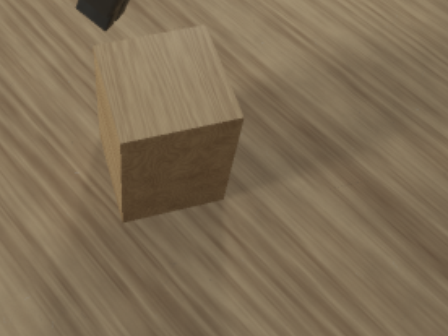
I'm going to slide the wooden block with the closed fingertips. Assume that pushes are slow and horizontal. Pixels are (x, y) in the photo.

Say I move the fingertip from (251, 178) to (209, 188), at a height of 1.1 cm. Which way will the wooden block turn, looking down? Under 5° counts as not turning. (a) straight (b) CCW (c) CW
c

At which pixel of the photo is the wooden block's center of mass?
(162, 127)

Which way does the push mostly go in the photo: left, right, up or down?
left
